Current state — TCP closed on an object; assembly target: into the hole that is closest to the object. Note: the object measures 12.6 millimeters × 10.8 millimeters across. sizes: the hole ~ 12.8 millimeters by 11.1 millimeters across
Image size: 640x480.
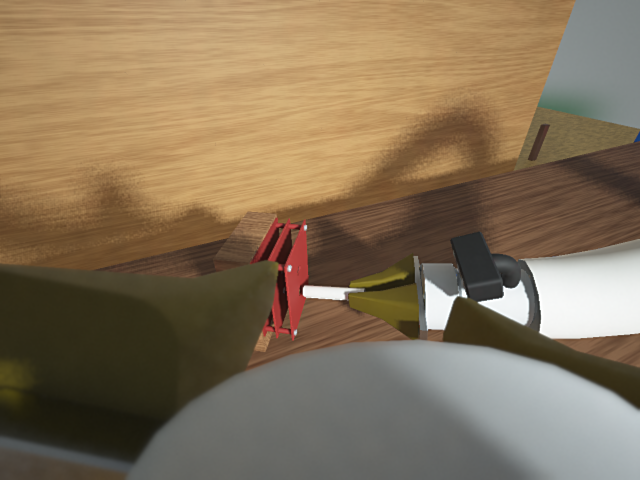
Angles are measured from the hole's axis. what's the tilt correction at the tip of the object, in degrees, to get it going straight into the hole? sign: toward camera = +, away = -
+10°

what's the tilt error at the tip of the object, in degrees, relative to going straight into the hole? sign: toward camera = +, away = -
-10°

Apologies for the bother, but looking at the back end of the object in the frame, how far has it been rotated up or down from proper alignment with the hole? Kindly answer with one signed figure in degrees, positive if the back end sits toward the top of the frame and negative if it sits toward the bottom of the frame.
+3°
